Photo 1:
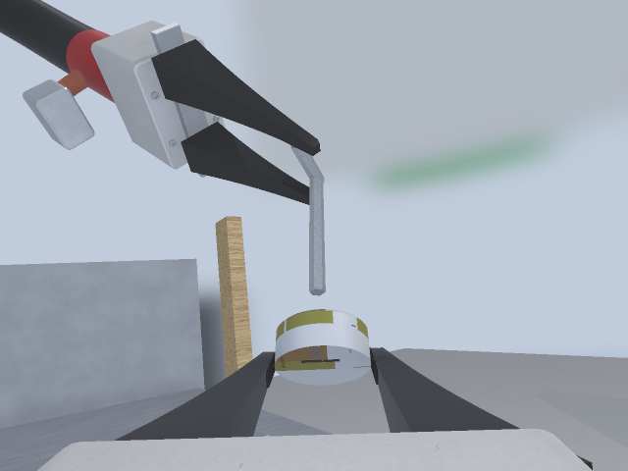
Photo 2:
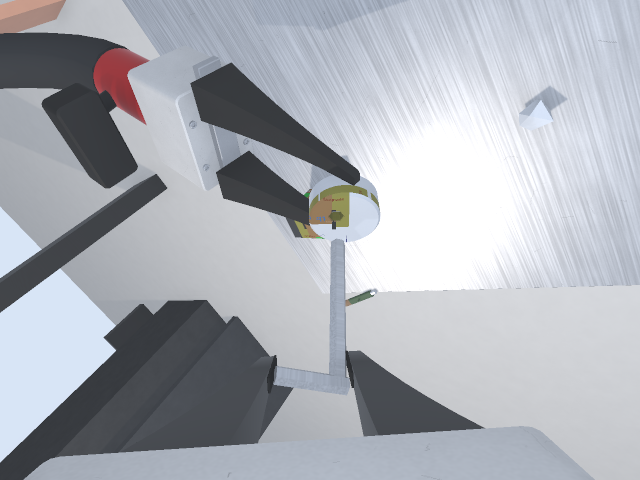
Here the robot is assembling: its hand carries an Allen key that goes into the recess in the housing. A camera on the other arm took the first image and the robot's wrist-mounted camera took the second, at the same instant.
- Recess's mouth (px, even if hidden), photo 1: [313, 326]
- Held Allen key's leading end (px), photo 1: [317, 292]
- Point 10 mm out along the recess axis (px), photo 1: [313, 305]
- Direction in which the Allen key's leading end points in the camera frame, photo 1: [0.00, 0.79, -0.62]
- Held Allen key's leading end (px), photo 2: [337, 242]
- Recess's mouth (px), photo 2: [336, 216]
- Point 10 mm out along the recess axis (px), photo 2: [337, 230]
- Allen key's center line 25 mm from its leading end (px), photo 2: [337, 283]
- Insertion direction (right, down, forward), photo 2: [-0.01, -0.76, 0.65]
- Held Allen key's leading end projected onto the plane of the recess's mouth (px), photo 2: [336, 218]
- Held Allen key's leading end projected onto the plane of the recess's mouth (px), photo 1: [317, 326]
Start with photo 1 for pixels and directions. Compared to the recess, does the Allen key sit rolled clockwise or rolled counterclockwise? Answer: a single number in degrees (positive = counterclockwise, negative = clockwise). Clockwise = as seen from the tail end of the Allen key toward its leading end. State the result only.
-20
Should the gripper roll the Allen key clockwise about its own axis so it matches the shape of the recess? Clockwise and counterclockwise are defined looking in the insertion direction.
No
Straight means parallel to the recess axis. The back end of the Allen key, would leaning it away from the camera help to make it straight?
Yes
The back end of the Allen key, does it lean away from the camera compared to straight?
No
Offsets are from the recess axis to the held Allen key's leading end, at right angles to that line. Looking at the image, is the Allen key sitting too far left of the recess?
No
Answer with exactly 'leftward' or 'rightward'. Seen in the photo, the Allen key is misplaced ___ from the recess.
rightward
